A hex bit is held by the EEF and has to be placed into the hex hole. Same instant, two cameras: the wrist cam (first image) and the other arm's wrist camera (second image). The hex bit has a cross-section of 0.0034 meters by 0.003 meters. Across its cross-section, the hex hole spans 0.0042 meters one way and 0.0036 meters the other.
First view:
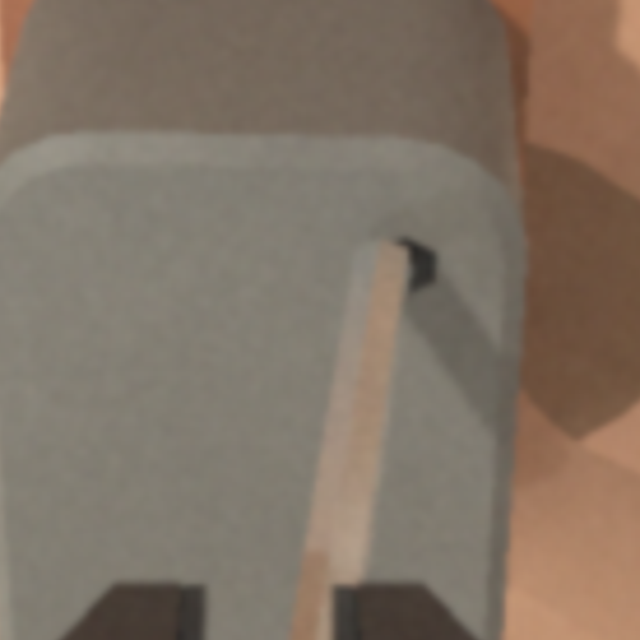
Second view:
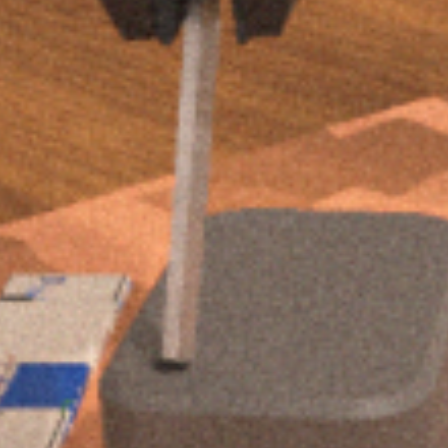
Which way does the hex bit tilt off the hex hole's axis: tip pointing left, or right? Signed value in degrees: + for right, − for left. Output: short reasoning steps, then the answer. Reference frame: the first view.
Tip at (383, 257)
20 mm back along its center line: (340, 532)
If it were straight, that would be at (382, 484)
The difference has a component of 42.8 px left
At about 19.97 px/mm, that's 42.8 / 19.97 = 2.1 mm
Its rear end leans asin(2.1 / 20) = 6° that way, so its tip points right
=> +6
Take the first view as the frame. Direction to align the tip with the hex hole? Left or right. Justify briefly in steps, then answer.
Tip at (383, 257), hex hole at (405, 266)
Gap along the axis ≈ 1.5 mm
Pushed straight in, it lands at (383, 242)
Its miss has a component of 22.3 px left
Scale that way ≈ 17.34 px/mm
Offset = 22.3 / 17.34 = 1.3 mm
=> Right
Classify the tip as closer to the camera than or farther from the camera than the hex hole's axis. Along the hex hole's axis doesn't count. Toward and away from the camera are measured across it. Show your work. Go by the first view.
The first view: tip at (383, 257), hex hole at (405, 266)
The second view: tip at (178, 358), hex hole at (170, 365)
Let g be the gap along the axis, d the offset away from the first view's camera, and s the offset to the right in the first view
s ≈ -1.3 mm
In the first view it looks -0.5 mm out along the axis: 0.56 g + 0.83 d + 0.01 s = -0.5
In the second view it looks 0.6 mm out along the axis: 0.92 g + 0.39 d + 0.09 s = 0.6
Solving: g = 1.4 mm, d = -1.6 mm
=> Closer
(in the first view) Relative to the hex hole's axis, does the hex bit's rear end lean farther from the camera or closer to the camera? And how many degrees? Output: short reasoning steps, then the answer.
Tip at (383, 257)
20 mm back along its center line: (340, 532)
If it were straight, that would be at (382, 484)
The difference has a component of 53.8 px farther from the camera
At about 15.63 px/mm, that's 53.8 / 15.63 = 3.4 mm
Its rear end leans asin(3.4 / 20) = 10° that way, so its tip points closer to the camera
=> 10° farther
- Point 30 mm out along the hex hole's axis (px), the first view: (409, 629)
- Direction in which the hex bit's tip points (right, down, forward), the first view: [0.15, -0.62, 0.77]
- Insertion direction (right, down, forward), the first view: [0.04, -0.47, 0.88]
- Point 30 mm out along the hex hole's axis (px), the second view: (145, 57)
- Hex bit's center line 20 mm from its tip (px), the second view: (193, 148)
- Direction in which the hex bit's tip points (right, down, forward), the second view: [-0.11, 0.93, 0.34]
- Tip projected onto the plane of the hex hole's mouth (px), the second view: (180, 372)
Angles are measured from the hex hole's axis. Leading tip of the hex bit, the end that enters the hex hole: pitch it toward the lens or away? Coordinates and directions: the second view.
Away
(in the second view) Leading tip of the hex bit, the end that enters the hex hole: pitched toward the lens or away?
Toward the lens
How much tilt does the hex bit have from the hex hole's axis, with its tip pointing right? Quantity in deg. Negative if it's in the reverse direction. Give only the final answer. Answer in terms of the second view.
-8
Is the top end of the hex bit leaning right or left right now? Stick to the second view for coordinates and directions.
Right
